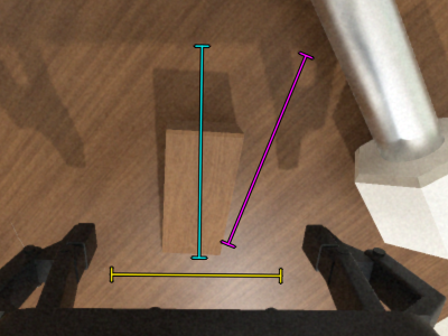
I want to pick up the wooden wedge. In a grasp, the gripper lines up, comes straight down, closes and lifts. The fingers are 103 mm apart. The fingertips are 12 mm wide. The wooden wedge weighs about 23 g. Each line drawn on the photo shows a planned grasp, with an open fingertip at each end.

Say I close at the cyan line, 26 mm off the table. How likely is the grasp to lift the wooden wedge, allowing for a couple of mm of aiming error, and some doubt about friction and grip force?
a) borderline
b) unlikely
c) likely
b
